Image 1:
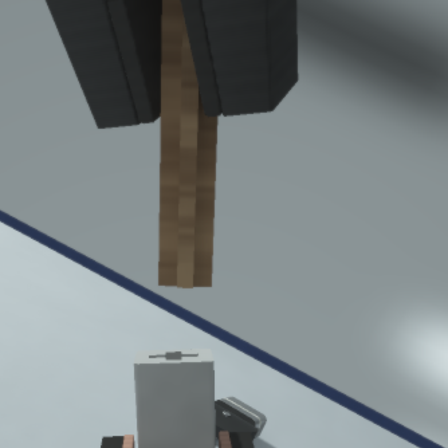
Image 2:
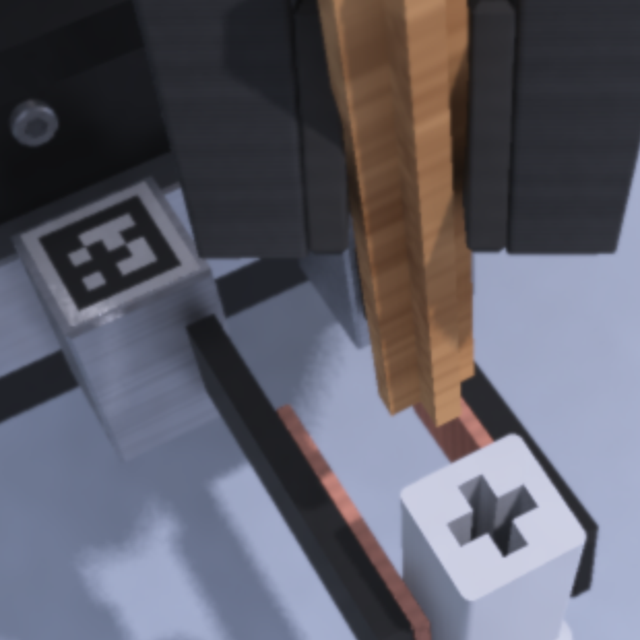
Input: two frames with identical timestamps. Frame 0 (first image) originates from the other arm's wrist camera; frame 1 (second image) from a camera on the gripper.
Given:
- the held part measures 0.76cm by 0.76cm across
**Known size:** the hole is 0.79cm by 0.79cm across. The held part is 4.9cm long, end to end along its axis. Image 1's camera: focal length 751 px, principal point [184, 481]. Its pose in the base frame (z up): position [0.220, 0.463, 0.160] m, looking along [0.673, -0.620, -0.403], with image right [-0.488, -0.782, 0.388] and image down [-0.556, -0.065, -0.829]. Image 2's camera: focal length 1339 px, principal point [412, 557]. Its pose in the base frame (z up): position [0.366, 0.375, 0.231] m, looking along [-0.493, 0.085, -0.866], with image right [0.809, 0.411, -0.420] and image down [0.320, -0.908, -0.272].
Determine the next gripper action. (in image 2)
Tilt the held part's rear end 3 deg right, pivoting on its tip. Move the held part 6.3 mm right and 5.9 mm towards the camera. Then push it straight in.

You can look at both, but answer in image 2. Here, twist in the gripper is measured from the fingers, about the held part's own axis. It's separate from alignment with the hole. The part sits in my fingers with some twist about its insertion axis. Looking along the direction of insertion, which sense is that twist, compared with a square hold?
Counterclockwise

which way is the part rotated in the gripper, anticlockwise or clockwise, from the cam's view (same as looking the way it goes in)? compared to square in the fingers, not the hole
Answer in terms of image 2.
anticlockwise

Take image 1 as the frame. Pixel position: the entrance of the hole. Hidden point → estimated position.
[173, 355]

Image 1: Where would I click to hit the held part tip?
[185, 285]

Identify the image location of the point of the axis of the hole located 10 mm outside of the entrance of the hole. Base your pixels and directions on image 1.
[171, 291]

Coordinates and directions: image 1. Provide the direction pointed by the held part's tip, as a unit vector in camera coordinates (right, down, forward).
[-0.03, 0.94, 0.33]

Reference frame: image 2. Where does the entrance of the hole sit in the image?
[492, 515]

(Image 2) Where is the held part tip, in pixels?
[426, 385]

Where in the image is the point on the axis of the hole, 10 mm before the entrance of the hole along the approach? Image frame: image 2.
[498, 461]

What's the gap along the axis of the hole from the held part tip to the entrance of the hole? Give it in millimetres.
11.4 mm

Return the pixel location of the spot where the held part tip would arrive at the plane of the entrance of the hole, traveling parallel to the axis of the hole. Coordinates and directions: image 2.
[425, 452]

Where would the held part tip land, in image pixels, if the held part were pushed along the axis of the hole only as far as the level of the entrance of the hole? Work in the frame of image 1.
[187, 364]
